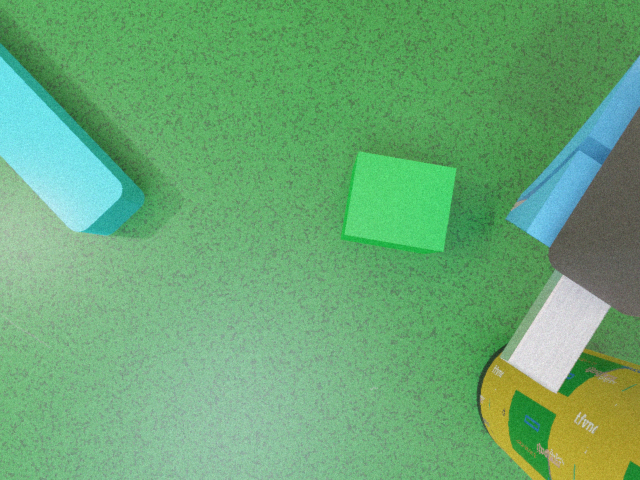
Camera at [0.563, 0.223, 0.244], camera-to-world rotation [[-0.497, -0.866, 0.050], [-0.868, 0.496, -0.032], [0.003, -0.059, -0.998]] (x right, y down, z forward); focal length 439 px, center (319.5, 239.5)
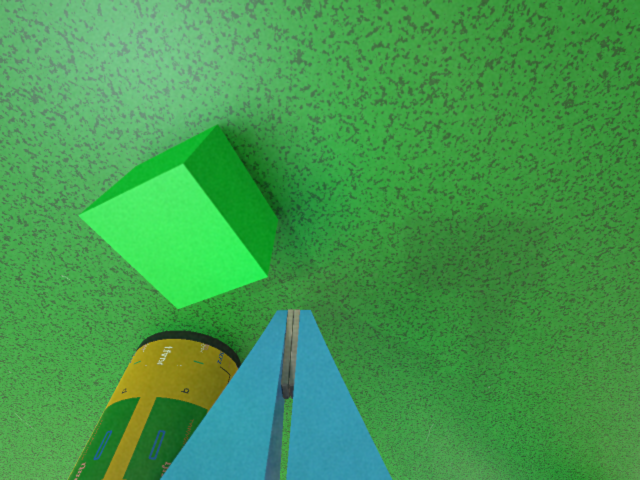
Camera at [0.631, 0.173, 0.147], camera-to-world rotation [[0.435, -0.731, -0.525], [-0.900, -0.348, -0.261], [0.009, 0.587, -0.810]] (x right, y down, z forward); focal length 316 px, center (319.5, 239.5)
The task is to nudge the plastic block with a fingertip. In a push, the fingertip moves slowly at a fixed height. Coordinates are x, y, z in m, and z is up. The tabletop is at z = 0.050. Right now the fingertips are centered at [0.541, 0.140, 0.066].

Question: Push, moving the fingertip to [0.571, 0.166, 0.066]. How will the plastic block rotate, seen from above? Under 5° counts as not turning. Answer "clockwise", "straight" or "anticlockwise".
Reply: anticlockwise

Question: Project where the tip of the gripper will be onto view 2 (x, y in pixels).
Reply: [256, 235]

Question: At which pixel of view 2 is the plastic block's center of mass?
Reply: [197, 218]

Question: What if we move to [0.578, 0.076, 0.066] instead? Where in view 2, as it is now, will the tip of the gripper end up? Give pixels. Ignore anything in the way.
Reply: [487, 305]

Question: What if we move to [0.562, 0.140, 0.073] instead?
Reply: [318, 294]

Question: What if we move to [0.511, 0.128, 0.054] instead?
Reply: [293, 341]
